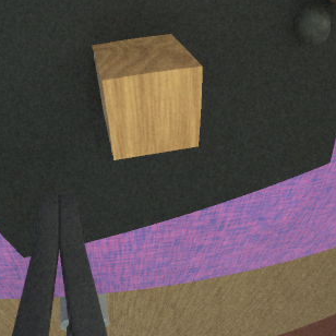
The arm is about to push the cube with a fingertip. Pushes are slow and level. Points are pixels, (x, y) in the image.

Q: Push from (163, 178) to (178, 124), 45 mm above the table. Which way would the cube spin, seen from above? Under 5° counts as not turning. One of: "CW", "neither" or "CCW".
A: CCW
